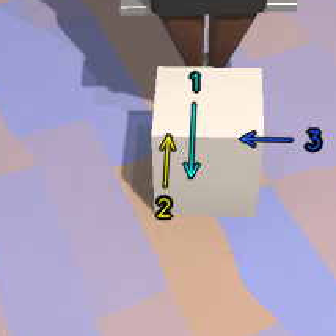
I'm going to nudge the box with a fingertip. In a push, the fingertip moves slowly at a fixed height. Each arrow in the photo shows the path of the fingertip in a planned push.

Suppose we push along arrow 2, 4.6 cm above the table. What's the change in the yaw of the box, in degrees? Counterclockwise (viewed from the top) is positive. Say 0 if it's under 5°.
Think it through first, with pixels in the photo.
The push goes from (165, 186) to (168, 136).
In the photo, it goes mostly up.
The center of mass is at (207, 142). Projected to the push's height, it's at (207, 129).
The push's line passes left of the center of mass.
Pushing up, left of the center of mass, turns it clockwise.
Answer: -25
